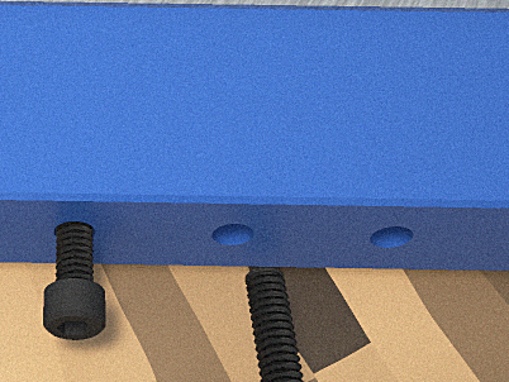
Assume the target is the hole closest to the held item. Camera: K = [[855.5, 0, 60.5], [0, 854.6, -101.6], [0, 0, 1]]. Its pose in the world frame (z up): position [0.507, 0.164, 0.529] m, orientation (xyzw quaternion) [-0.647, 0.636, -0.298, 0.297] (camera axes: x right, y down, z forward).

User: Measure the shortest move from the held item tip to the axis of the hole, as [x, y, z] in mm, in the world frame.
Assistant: [0.0, 4.1, -4.5]
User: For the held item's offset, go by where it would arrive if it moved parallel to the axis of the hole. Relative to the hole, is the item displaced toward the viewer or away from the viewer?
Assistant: Toward the viewer
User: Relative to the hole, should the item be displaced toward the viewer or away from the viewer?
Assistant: Away from the viewer
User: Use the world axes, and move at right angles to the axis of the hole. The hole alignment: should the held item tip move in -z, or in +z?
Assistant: -z
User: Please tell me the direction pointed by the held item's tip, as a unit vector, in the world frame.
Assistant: [1.00, 0.00, 0.00]
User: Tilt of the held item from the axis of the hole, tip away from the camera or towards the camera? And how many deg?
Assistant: 0 degrees
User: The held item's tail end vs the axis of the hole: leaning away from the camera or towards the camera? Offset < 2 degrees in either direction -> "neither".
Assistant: neither
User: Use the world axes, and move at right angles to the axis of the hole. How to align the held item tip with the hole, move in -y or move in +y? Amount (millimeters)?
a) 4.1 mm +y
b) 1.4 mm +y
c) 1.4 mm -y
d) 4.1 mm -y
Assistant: a
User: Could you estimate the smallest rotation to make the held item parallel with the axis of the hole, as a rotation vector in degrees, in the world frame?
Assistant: [0, 0, 0]
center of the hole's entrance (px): [232, 234]
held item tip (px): [264, 275]
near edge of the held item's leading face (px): [262, 266]
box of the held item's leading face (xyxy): [244, 266, 283, 284]
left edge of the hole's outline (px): [211, 236]
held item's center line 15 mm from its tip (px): [277, 354]
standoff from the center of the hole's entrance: 11.1 mm
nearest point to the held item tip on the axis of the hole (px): [240, 286]
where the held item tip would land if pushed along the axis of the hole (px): [255, 224]
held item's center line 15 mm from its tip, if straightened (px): [277, 354]
